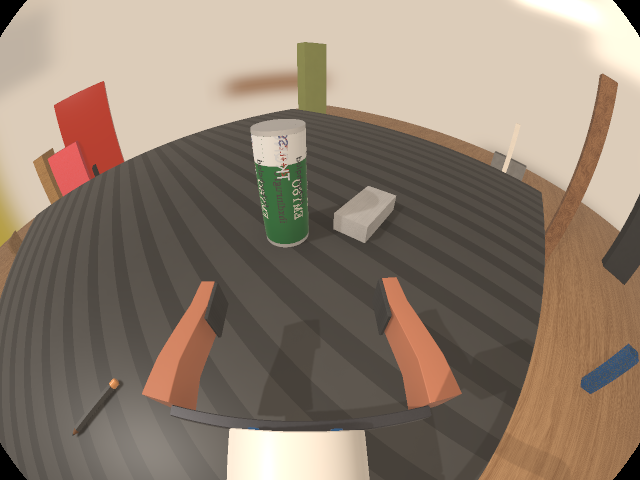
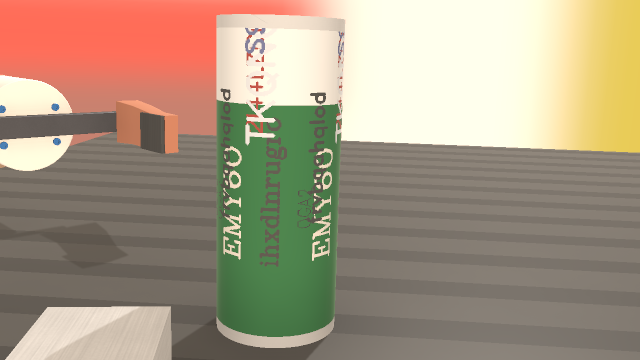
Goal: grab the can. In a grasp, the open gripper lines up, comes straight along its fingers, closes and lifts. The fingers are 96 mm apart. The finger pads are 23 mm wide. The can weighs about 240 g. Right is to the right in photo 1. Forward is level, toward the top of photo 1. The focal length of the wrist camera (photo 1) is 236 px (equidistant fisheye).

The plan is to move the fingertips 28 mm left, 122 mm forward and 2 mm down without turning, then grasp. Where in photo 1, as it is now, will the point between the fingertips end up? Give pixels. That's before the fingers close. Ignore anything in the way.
[279, 195]

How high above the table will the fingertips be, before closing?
65 mm

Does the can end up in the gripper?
No

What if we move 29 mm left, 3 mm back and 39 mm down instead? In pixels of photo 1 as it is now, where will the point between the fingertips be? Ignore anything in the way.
[263, 326]

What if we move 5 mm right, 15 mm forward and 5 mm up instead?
[306, 270]

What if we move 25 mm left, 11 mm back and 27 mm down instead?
[263, 328]

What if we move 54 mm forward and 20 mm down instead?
[303, 254]

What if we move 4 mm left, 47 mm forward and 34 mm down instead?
[299, 273]

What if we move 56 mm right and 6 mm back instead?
[388, 299]

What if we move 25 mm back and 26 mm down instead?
[298, 347]

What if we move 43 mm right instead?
[368, 293]
